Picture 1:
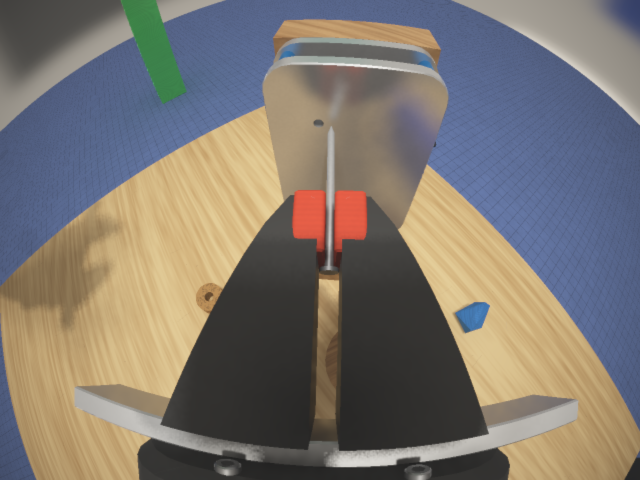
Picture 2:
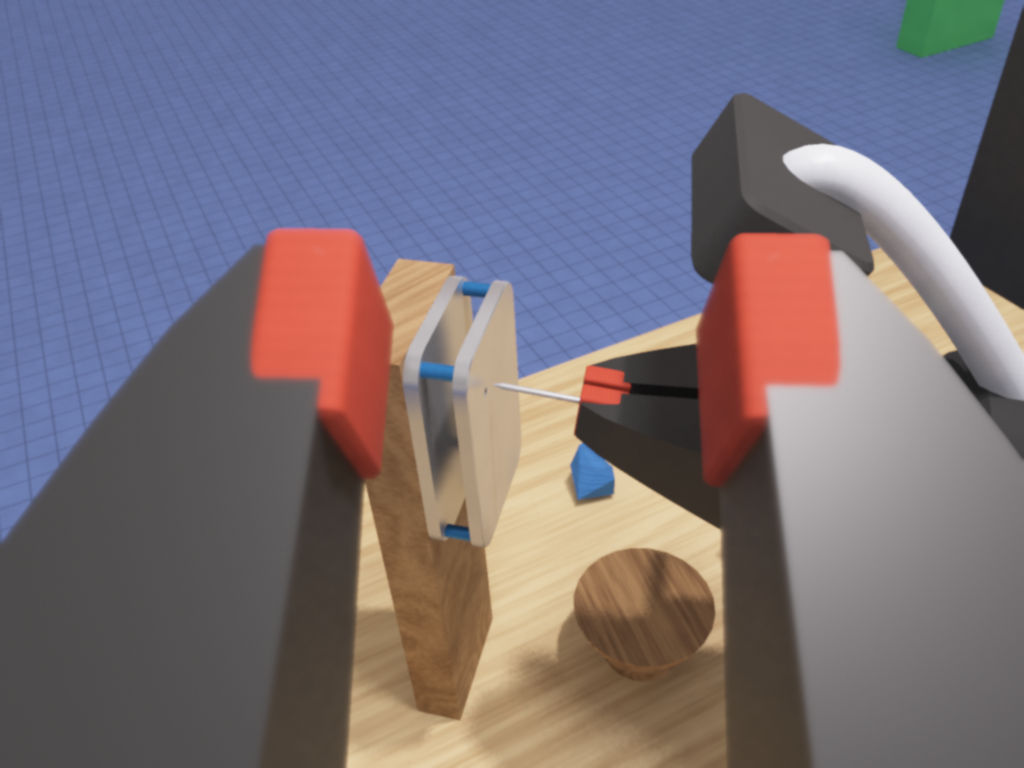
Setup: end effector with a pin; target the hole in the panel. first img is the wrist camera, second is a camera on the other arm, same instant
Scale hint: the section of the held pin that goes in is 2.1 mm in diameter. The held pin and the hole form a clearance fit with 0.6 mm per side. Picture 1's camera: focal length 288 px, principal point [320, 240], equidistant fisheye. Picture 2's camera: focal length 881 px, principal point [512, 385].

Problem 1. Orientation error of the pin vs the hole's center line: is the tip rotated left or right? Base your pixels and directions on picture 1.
left
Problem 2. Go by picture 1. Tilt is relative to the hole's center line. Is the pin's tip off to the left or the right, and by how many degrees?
The left, 4.4°
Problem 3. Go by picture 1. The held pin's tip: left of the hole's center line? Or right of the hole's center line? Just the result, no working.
right
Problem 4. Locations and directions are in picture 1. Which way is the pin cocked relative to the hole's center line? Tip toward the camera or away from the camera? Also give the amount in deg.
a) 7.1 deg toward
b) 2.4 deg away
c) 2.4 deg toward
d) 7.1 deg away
a
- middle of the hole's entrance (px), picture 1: [318, 123]
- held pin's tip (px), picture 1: [331, 126]
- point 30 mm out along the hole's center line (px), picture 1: [306, 197]
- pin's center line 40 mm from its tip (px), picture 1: [329, 248]
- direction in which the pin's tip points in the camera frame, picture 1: [0.03, -0.93, 0.36]
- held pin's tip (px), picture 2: [493, 384]
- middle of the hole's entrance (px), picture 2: [485, 392]
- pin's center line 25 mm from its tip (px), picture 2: [568, 398]
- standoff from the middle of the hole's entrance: 1 mm
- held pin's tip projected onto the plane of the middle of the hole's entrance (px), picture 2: [489, 383]
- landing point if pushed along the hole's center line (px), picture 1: [331, 123]
